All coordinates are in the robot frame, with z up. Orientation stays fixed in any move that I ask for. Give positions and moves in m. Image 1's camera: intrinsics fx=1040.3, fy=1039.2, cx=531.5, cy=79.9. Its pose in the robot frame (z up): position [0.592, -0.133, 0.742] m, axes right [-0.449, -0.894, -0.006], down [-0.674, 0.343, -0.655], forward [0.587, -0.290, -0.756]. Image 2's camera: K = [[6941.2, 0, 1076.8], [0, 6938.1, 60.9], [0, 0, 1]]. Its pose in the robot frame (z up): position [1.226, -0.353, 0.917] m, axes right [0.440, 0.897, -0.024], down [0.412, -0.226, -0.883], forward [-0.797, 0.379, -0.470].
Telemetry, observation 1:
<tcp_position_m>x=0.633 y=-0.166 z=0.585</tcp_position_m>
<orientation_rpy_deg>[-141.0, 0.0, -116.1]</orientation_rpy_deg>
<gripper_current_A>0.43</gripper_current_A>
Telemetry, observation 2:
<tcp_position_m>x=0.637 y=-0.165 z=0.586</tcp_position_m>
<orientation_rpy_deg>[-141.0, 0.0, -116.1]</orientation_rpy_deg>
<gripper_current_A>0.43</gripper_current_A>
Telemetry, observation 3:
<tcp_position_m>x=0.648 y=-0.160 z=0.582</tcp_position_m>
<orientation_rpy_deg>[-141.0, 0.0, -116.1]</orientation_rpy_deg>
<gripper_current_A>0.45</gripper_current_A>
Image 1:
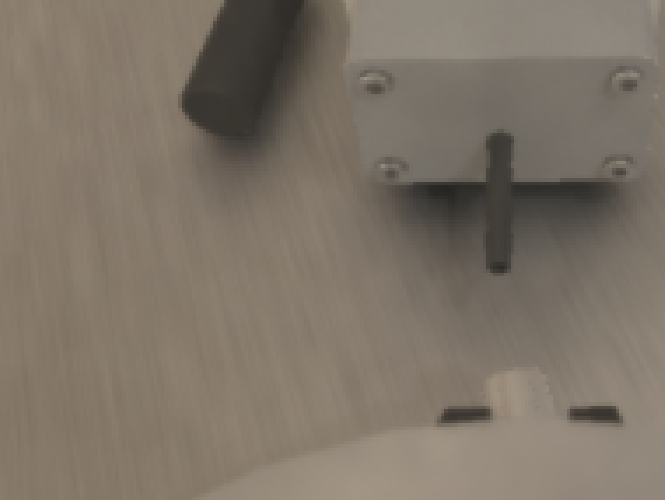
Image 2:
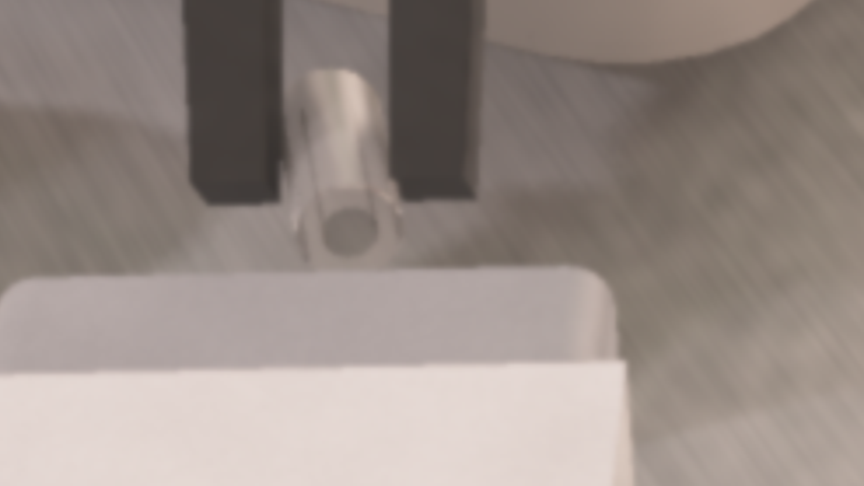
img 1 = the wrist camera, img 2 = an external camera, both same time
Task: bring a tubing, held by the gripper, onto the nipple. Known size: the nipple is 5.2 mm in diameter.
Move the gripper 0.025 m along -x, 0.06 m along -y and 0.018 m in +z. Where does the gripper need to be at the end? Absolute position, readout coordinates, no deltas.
x=0.623 y=-0.220 z=0.600

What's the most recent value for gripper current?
0.45 A
